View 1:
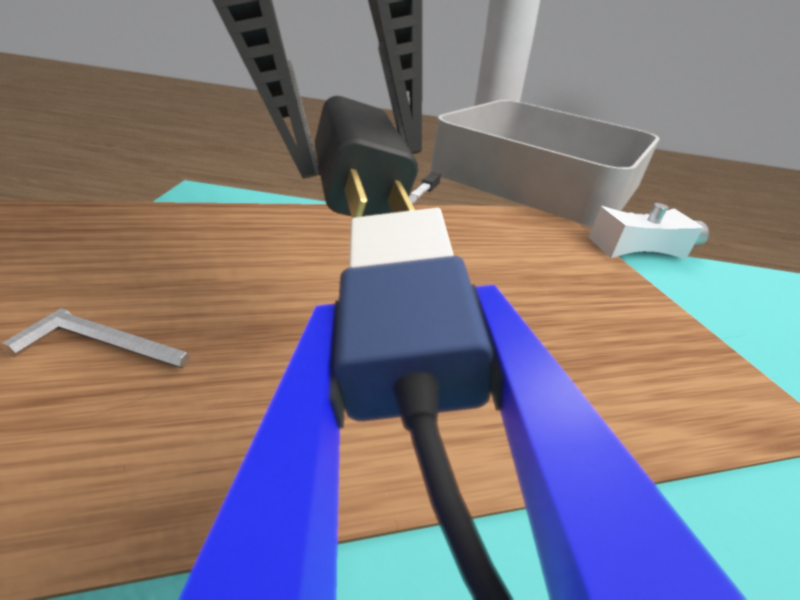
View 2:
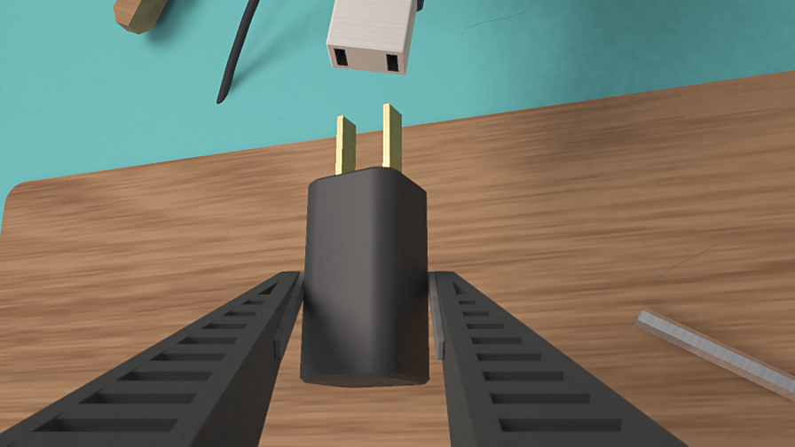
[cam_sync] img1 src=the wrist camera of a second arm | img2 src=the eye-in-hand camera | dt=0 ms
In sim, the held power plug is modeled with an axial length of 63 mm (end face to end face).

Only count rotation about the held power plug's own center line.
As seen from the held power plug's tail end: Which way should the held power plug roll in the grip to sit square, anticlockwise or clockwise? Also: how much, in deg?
Clockwise, 28.0°
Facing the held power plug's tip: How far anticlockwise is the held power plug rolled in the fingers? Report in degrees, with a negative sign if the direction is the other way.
-28.0
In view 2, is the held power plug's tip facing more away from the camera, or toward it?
Away
